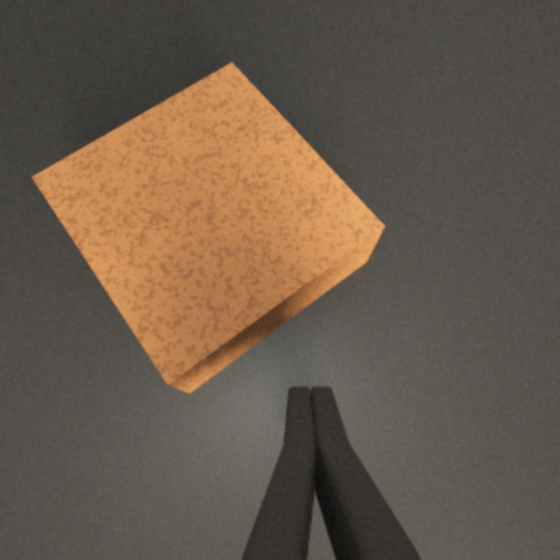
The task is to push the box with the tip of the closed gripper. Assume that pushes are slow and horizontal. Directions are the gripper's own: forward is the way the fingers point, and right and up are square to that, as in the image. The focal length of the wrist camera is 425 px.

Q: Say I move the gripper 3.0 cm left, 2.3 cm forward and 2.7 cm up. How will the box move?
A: It slides, and turns clockwise by about 10° (seen from above).

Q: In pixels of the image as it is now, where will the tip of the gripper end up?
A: (225, 314)
